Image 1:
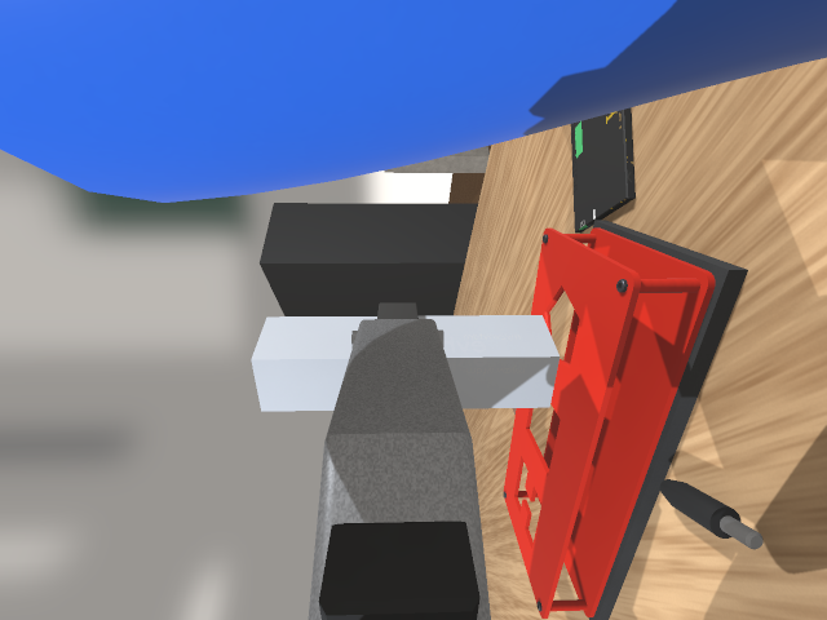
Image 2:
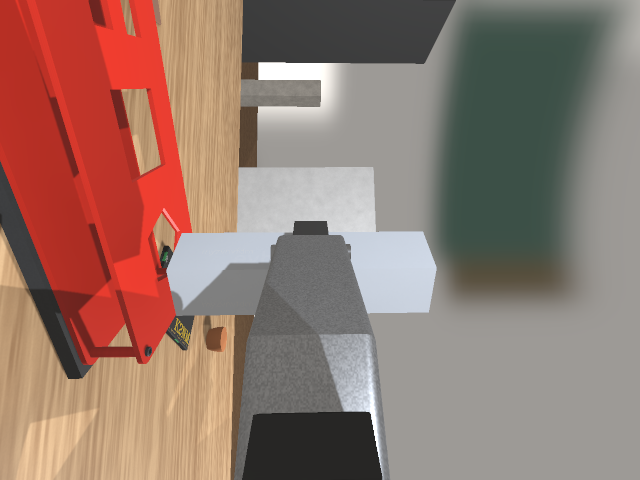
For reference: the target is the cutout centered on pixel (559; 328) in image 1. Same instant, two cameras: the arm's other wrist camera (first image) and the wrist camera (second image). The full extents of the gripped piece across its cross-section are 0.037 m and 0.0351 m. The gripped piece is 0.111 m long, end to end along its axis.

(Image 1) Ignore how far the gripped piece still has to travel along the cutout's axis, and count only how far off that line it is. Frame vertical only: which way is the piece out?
Toward the bottom
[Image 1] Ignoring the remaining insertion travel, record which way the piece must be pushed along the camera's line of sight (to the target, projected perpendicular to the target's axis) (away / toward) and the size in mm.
Away, 27.2 mm
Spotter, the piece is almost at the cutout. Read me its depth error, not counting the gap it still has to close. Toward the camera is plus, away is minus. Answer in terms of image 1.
+27.2 mm
